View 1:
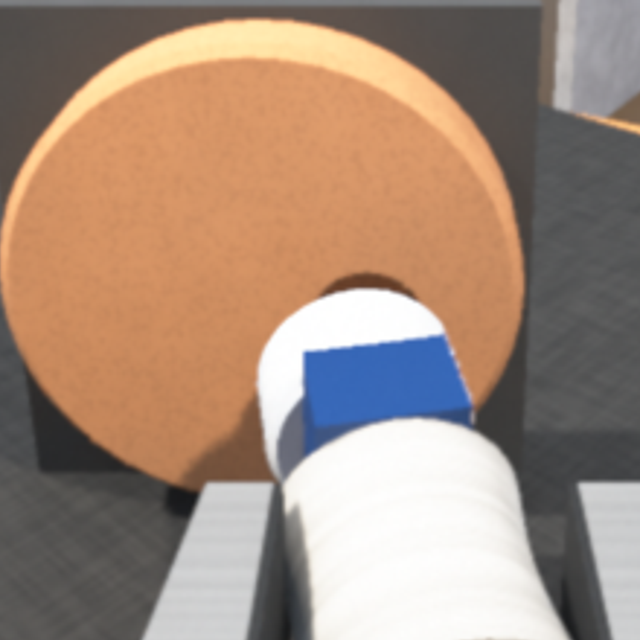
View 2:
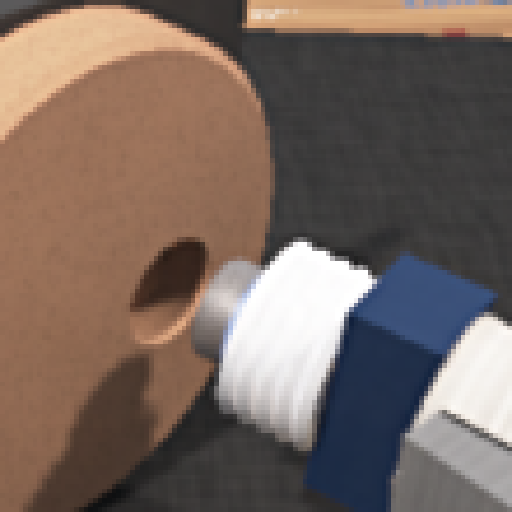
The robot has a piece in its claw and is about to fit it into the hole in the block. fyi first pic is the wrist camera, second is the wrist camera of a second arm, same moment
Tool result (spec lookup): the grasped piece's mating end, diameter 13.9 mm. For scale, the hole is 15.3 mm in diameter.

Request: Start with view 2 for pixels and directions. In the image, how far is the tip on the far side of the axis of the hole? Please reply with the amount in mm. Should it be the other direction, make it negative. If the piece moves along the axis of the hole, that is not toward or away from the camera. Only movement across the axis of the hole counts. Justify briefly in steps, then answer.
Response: View 2: tip at (217, 305), hole at (170, 292)
View 1: tip at (347, 337), hole at (367, 323)
Let g be the gap along the axis, d the offset away from view 2's camera, and s the offset downward in view 2
s ≈ -1.6 mm
In view 2 it looks 6.1 mm out along the axis: 0.84 g + 0.54 d = 6.1
In view 1 it looks -2.6 mm across the axis (right is positive): 0.8 d - 0.6 s = -2.6
Solving: g = 10.1 mm, d = -4.4 mm
=> -4.4

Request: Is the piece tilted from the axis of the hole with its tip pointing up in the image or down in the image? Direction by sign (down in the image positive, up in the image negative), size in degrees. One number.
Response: 4

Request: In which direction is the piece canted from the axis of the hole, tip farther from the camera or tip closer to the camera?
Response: closer

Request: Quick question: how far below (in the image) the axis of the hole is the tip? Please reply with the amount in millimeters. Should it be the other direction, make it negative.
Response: -1.6
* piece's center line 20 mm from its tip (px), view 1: (373, 440)
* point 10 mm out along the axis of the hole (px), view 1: (365, 364)
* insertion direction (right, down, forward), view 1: [0.00, -0.36, 0.93]
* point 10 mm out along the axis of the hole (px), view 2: (225, 323)
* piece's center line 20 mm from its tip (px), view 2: (351, 369)
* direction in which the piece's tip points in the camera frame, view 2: [-0.82, -0.41, 0.39]
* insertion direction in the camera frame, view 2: [-0.70, -0.44, 0.56]
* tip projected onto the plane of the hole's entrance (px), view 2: (161, 273)
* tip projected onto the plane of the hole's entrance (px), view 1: (350, 298)

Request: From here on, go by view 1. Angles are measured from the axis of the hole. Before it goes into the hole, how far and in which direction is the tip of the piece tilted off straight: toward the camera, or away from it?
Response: 3° toward the camera
